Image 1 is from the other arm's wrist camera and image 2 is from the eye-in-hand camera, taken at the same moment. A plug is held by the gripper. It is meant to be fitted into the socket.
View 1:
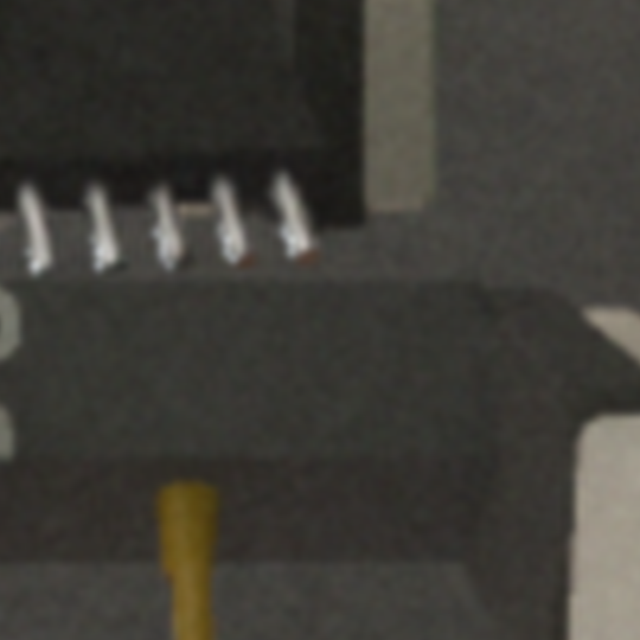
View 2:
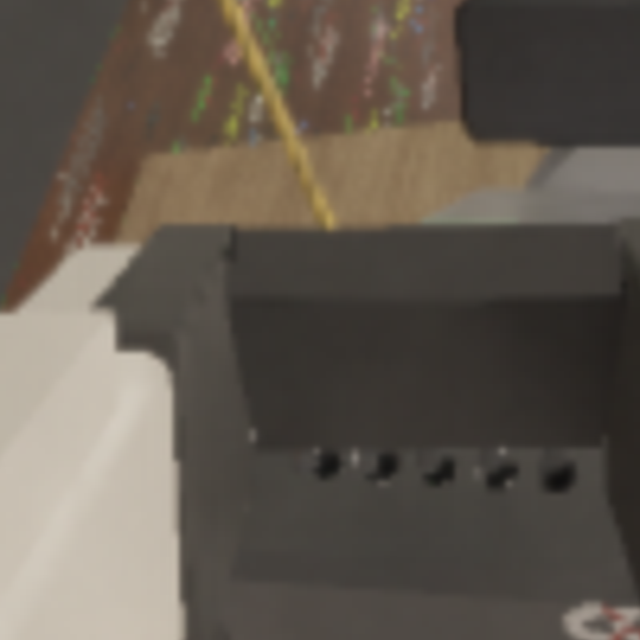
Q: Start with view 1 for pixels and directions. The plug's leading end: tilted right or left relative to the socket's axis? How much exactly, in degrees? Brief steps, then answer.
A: Leading end at x=179, y=265
20 mm back along its center line: x=126, y=78
If it were straight, that would be at x=179, y=61
The difference has a component of 53.0 px left
At about 12.31 px/mm, that's 53.0 / 12.31 = 4.3 mm
Its back end leans asin(4.3 / 20) = 12° that way, so its leading end points right
=> right, 12°

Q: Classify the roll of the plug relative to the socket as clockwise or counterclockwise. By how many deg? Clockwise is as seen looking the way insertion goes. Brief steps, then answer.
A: Across its leading end, its midline runs from x=35, y=273 to x=318, y=256
Matched to the socket, that would run from x=34, y=290 to x=322, y=239
So it's rolled about 10° counterclockwise
=> counterclockwise, 10°

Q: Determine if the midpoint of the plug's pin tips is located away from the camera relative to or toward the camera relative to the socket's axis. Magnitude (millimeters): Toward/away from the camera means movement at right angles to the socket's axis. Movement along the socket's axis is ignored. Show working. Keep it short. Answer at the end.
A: View 1: leading end at x=179, y=265, socket at x=187, y=302
View 2: leading end at x=428, y=461, socket at x=438, y=468
Let g be the gap along the axis, d the offset away from view 1's camera, and s the offset to the right in view 1
s ≈ -0.6 mm
In view 1 it looks 2.8 mm out along the axis: 0.83 g - 0.55 d = 2.8
In view 2 it looks -0.6 mm across the axis (right is positive): -0.48 d - 0.88 s = -0.6
Solving: g = 4.9 mm, d = 2.4 mm
=> away, 2.4 mm

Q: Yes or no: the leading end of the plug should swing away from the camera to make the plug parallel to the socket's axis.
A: yes
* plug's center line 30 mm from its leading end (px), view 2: x=426, y=270
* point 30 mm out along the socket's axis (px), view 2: x=354, y=253
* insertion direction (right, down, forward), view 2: [0.20, 0.57, 0.80]
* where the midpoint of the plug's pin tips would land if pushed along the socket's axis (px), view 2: x=440, y=491
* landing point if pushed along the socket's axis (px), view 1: x=180, y=318

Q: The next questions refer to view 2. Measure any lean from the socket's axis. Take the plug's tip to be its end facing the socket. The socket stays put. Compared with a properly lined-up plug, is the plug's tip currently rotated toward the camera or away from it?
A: The tip is rotated 10° away from the camera.

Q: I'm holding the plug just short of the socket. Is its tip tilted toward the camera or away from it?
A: Away from the camera.

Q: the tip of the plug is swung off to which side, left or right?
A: left

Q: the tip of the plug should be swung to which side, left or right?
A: right

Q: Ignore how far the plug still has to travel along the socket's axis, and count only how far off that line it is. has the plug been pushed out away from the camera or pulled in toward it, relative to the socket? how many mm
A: pulled in toward the camera, 2.2 mm
